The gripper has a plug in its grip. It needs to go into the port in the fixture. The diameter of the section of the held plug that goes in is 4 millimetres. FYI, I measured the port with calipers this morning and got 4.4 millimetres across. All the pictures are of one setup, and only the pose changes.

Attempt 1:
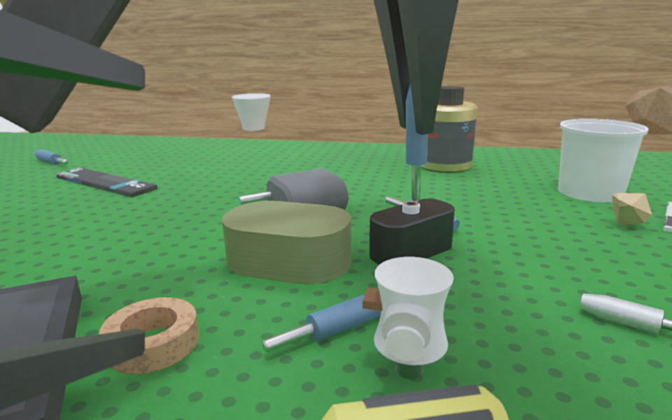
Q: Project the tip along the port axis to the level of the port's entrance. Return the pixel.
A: [415, 204]

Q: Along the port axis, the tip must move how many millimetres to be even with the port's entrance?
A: 2.1 mm

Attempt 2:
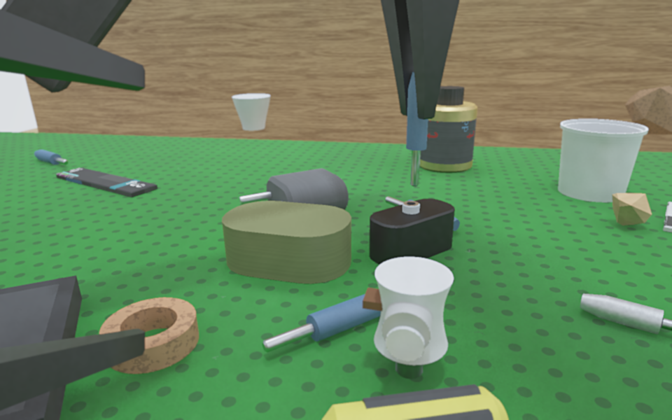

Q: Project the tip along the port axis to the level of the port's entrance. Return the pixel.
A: [413, 197]

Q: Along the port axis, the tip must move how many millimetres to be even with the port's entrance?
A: 6.0 mm

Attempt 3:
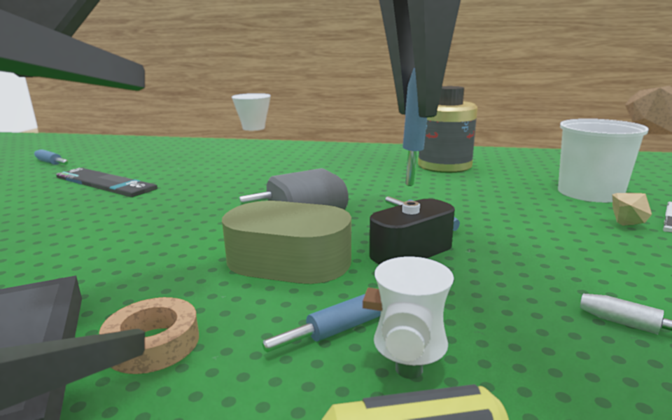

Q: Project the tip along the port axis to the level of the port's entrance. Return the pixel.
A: [408, 202]

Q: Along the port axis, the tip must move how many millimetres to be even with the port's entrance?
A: 8.5 mm

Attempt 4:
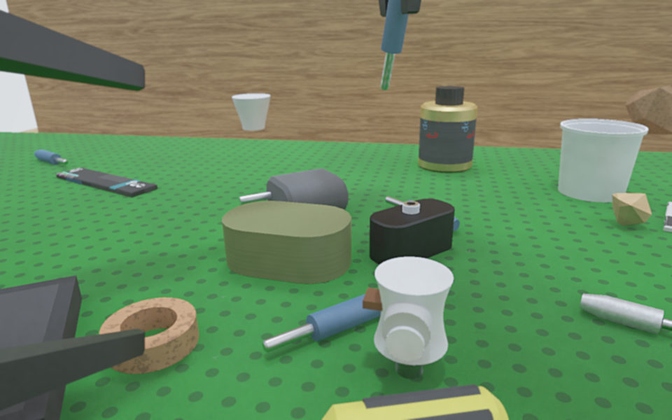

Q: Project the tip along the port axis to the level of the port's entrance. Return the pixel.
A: [382, 191]

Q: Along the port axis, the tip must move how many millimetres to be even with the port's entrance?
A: 49.5 mm

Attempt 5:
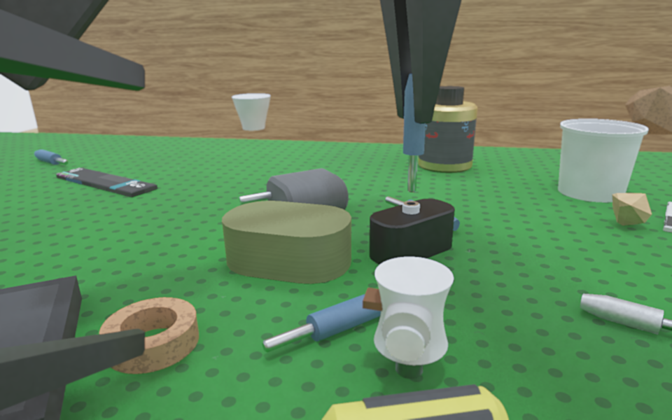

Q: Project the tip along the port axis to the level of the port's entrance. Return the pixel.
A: [411, 203]

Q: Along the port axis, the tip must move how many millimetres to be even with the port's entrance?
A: 5.9 mm

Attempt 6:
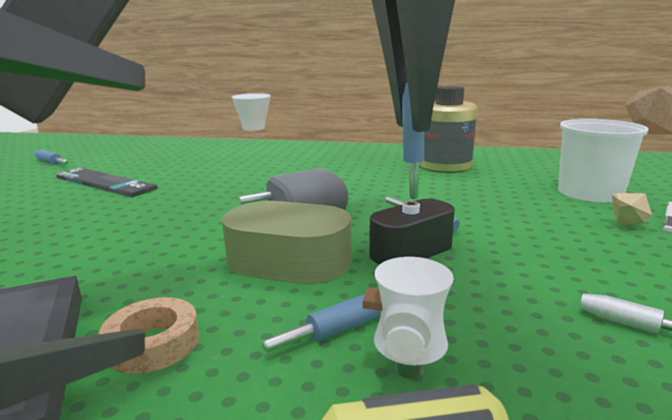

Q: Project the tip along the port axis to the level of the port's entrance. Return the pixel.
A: [413, 202]

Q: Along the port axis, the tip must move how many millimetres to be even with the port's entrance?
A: 2.4 mm
